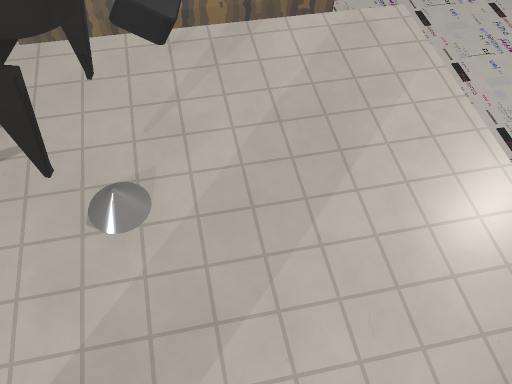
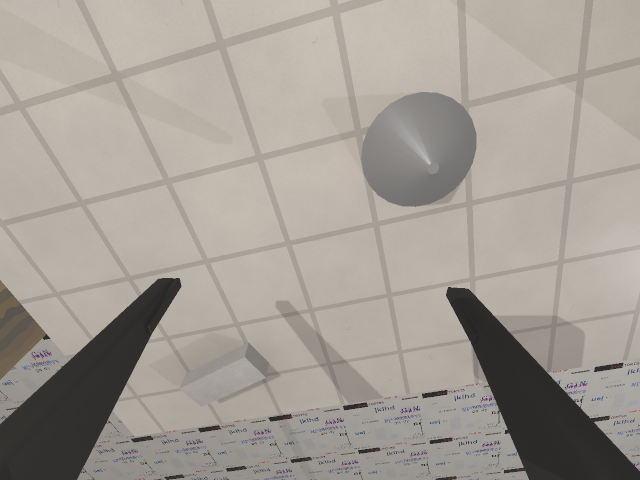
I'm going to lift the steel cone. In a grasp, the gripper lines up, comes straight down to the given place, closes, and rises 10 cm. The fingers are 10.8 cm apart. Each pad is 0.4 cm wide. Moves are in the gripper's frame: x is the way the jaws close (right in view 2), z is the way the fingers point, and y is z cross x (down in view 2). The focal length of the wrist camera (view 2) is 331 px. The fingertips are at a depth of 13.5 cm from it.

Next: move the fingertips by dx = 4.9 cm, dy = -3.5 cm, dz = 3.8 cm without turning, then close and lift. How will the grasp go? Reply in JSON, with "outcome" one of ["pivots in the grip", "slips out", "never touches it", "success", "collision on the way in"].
{"outcome": "slips out"}

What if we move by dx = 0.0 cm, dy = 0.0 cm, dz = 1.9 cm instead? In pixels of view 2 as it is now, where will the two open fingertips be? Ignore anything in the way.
(196, 257) and (432, 265)
